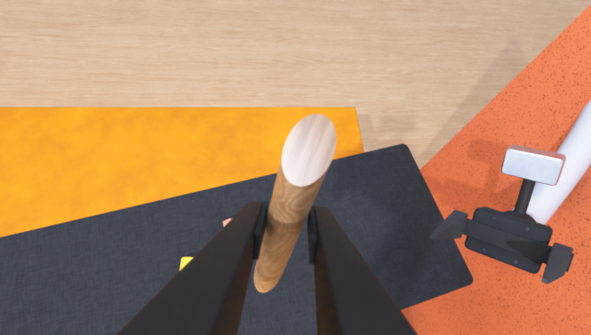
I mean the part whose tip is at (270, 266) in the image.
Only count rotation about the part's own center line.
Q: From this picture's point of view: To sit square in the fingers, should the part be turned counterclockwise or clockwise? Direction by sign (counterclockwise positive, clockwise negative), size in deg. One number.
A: 15
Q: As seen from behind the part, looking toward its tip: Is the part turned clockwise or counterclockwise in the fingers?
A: Clockwise
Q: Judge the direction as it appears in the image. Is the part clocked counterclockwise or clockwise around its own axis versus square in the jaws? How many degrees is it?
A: 15° clockwise
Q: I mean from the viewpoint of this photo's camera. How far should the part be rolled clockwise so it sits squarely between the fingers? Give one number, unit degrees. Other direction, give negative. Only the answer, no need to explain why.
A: -15
